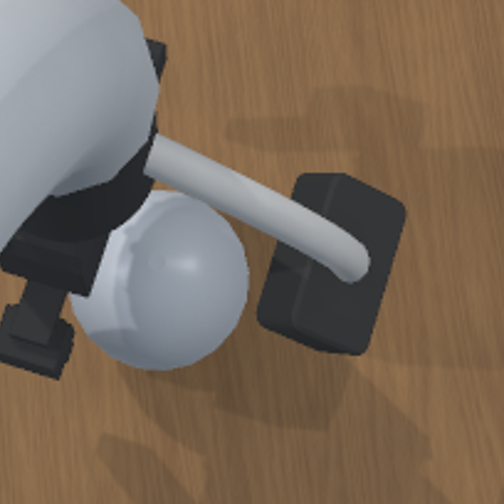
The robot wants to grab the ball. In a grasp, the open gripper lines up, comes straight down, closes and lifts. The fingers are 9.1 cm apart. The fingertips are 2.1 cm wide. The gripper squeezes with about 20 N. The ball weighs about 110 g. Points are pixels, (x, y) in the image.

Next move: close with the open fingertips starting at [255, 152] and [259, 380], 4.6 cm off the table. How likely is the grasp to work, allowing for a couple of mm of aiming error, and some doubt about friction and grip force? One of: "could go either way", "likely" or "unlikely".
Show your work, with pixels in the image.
Way in: clear.
The fingers overlap it by 1.0 cm from their tips.
They meet a corner or a slope.
That's too steep for friction to hold.
Answer: unlikely
